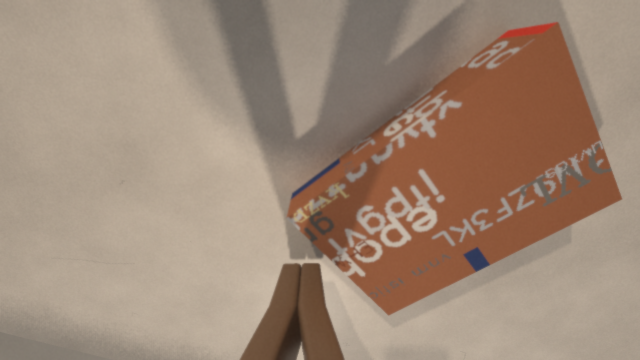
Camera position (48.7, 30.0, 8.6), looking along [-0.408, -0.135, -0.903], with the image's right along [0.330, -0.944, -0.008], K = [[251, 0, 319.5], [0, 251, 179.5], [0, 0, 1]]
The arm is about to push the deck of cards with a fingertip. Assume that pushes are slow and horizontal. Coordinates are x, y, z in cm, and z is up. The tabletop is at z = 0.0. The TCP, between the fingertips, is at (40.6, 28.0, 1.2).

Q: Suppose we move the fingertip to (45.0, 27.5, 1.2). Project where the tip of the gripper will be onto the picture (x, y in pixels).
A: (357, 200)

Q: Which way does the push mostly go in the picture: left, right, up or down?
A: up

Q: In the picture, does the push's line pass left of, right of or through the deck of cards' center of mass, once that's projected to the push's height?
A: Left of it

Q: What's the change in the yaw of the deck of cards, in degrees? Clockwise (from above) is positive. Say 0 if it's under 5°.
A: 26
